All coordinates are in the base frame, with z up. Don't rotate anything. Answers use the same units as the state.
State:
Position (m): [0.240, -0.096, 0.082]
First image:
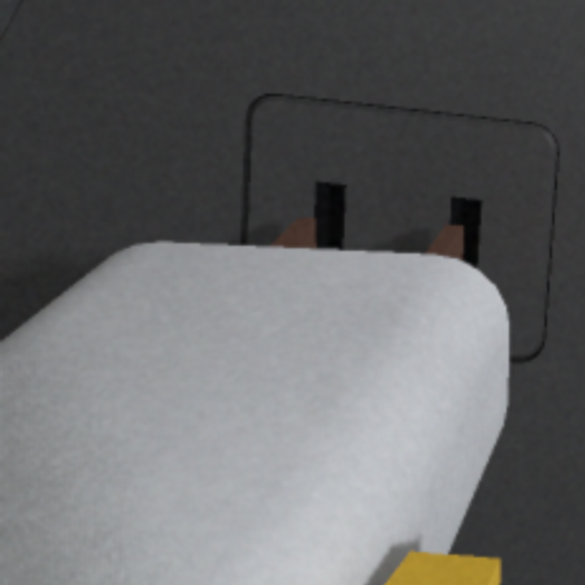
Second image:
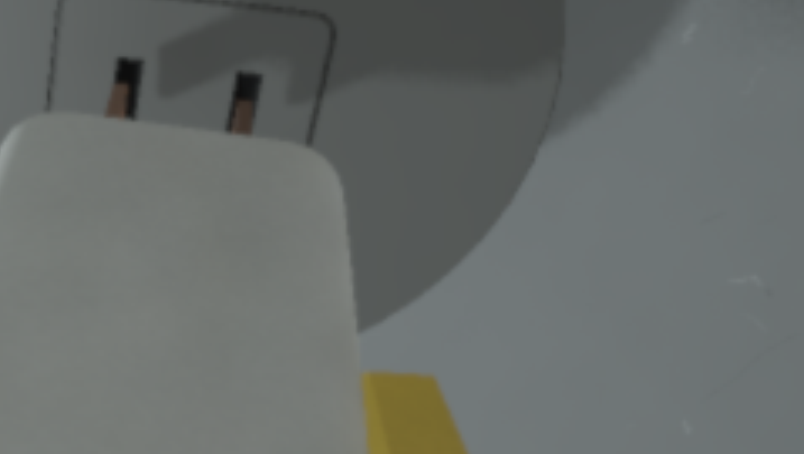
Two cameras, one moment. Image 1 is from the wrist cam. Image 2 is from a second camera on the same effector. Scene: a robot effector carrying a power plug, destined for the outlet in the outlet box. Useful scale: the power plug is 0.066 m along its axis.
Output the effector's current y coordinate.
-0.096

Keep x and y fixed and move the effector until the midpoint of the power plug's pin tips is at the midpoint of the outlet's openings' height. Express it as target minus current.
[0.000, 0.000, -0.005]
